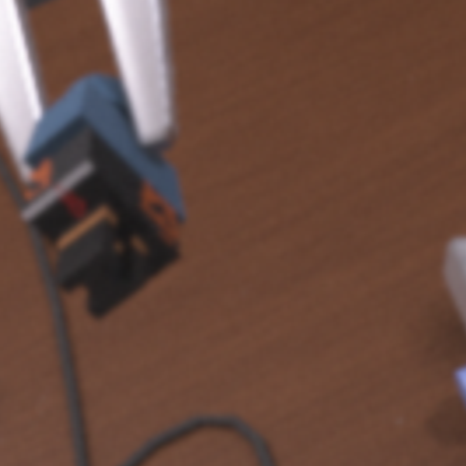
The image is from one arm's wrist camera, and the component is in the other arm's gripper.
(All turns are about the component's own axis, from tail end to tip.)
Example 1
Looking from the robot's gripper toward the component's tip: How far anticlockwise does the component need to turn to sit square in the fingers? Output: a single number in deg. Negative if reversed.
20

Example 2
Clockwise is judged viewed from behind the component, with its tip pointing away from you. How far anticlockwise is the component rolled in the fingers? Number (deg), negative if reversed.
-20
